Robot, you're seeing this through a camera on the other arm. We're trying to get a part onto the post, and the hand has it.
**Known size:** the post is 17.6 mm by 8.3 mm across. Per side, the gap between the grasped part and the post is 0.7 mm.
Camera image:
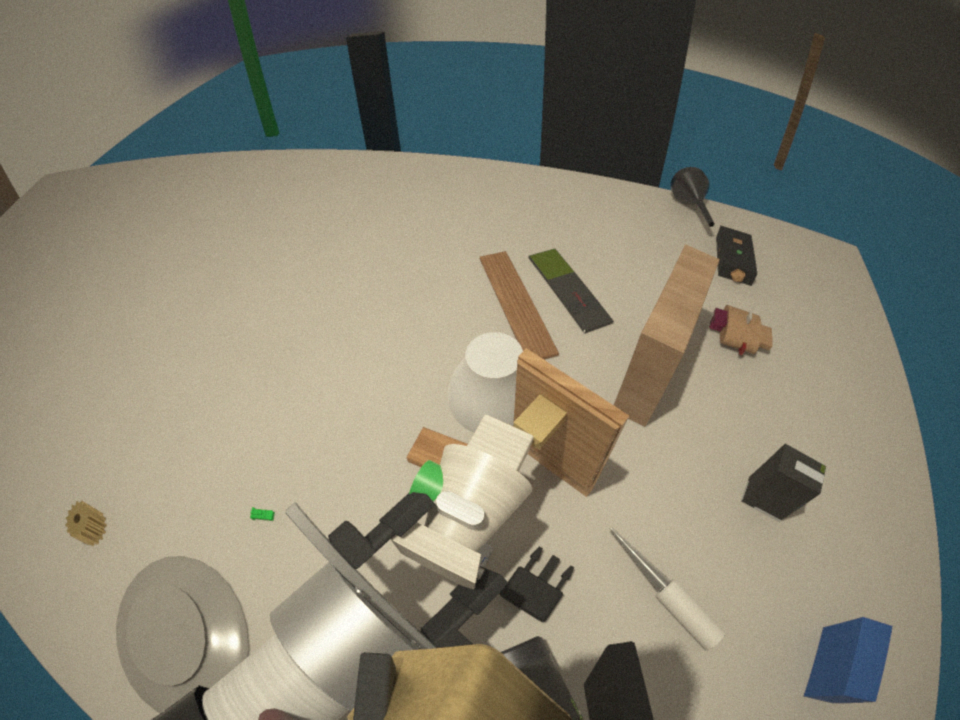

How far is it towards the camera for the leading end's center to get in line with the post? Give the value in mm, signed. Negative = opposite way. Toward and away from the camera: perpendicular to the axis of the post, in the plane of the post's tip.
-0.1

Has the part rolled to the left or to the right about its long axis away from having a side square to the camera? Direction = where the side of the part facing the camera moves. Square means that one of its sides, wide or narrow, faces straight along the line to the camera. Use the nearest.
Left

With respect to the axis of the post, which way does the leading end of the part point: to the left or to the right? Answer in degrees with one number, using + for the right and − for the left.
-14.4

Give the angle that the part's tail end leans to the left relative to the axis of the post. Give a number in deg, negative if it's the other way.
-14.4

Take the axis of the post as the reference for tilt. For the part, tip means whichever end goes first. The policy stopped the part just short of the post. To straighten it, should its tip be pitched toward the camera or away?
Its tip should be pitched toward the camera.

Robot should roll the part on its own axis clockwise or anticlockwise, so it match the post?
anticlockwise

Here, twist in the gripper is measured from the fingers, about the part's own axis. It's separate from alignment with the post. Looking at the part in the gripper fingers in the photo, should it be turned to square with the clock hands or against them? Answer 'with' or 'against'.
with

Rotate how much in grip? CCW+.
-29.9°
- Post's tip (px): (524, 438)
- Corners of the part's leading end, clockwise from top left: (484, 413), (534, 435), (529, 449), (483, 428)
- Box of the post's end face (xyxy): [513, 429, 535, 448]
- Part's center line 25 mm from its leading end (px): (485, 473)
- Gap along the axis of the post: 3.6 mm
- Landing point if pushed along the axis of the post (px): (512, 427)
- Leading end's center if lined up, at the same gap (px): (519, 443)
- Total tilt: 14.9°
